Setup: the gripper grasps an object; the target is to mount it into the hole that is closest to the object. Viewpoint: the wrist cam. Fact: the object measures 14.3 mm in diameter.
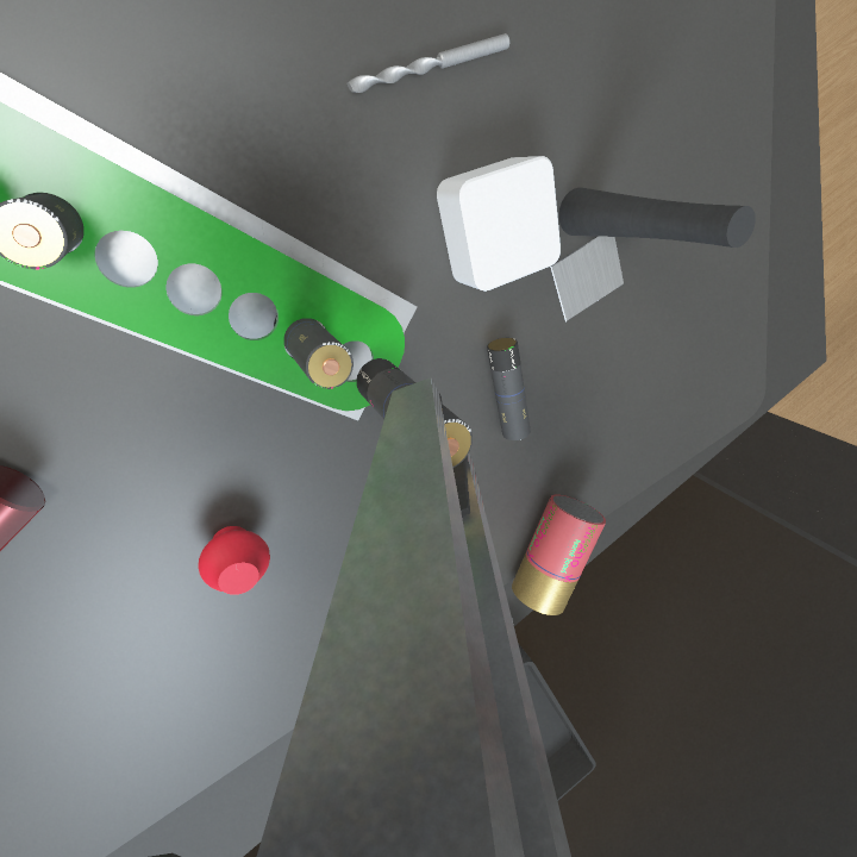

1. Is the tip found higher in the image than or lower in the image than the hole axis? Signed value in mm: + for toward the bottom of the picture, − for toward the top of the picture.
-0.5

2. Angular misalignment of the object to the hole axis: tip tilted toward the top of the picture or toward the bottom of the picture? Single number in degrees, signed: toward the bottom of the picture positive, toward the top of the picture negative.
-1

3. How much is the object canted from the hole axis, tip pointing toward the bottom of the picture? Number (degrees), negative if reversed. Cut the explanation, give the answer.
-1
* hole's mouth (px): [353, 361]
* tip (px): [377, 379]
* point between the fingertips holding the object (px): [434, 423]
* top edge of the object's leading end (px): [376, 358]
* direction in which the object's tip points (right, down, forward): [-0.43, -0.41, 0.81]
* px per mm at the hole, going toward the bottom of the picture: 2.7
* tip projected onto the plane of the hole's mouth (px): [356, 360]
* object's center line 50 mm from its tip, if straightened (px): [447, 443]
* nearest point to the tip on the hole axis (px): [374, 381]
